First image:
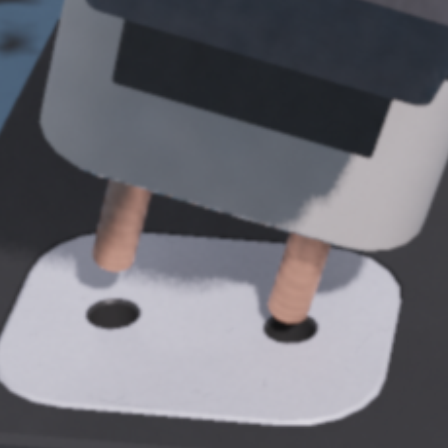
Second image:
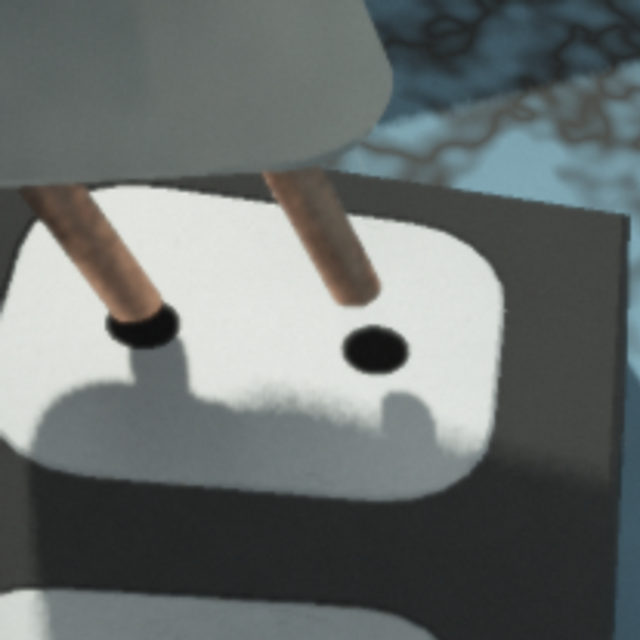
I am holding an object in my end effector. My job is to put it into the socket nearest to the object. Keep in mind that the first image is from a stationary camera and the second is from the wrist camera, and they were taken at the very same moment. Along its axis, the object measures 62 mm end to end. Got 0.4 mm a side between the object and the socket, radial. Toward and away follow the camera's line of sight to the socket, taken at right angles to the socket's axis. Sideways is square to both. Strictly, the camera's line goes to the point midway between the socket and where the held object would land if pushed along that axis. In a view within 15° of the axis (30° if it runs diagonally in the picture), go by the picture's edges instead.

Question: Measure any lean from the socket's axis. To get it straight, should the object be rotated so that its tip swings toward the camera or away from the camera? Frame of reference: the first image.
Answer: Toward the camera
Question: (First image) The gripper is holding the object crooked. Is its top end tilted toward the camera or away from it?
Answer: toward
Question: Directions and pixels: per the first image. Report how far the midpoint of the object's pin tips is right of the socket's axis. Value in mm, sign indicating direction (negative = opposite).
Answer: 0.0
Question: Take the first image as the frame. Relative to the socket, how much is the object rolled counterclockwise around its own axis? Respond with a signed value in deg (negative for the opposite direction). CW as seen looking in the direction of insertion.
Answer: 0
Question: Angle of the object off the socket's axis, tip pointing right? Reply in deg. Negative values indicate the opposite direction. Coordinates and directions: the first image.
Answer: -13
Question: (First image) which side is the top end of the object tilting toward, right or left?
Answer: right
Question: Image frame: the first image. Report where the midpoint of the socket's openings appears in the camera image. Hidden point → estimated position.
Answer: [201, 320]
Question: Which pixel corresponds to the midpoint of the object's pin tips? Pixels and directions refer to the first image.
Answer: [199, 285]
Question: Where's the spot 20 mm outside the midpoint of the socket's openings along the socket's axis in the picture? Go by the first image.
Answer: [195, 158]
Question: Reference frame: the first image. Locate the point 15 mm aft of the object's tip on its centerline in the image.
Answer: [230, 180]
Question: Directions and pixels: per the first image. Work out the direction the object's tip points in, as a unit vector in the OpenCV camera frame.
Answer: [-0.27, 0.71, 0.65]
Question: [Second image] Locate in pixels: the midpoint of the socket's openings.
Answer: [262, 337]
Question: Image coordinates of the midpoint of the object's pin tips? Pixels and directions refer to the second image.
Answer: [250, 302]
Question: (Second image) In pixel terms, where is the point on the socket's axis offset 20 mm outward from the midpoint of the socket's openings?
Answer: [197, 159]
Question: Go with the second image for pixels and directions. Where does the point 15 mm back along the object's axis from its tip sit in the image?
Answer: [150, 144]
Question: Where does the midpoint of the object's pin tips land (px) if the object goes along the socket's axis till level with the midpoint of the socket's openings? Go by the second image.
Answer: [262, 337]
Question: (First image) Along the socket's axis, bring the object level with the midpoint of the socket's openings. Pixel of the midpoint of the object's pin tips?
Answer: [201, 320]
